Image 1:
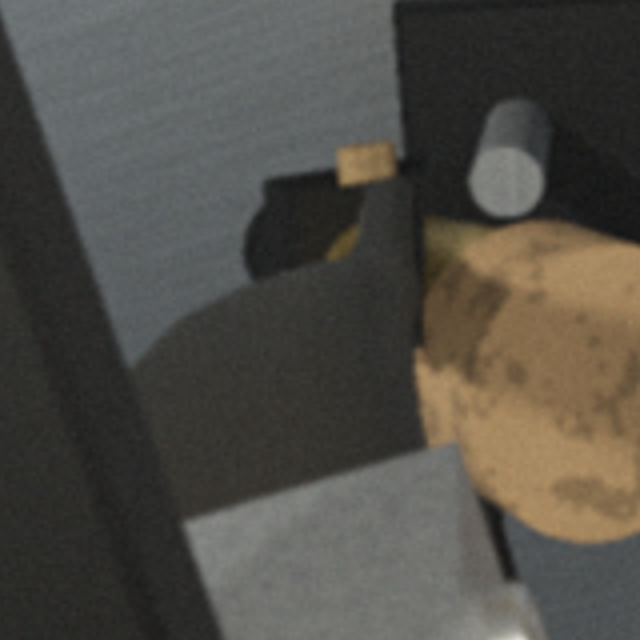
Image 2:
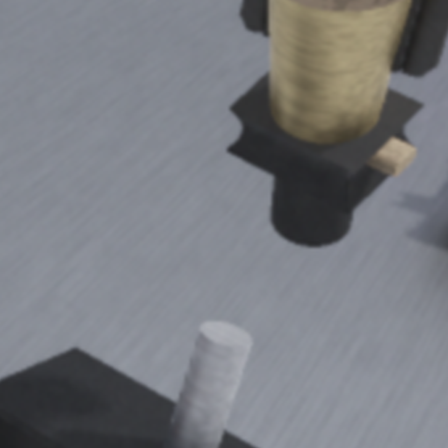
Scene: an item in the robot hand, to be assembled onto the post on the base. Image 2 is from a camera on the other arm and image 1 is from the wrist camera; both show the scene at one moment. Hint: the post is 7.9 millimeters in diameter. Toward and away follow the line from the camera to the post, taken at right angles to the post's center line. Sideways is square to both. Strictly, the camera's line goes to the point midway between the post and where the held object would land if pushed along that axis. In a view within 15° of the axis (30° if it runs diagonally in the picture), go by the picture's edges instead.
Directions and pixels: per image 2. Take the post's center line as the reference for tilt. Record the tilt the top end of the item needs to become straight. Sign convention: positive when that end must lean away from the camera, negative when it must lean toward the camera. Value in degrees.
29°

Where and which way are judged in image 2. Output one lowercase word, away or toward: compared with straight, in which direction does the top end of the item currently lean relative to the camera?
toward

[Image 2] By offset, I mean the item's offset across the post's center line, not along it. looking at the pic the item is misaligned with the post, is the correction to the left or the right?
to the left

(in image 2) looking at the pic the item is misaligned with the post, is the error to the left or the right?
to the right

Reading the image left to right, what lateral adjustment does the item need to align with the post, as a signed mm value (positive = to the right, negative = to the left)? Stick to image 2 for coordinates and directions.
-6.7 mm

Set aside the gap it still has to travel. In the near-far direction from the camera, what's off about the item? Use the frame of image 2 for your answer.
It's too far from the camera.

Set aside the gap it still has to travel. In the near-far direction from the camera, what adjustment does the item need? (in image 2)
Move it nearer the camera.

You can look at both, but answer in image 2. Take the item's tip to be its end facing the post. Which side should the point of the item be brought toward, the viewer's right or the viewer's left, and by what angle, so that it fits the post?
The viewer's left, 7°

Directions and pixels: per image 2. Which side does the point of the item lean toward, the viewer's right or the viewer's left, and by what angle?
The viewer's right, 7°
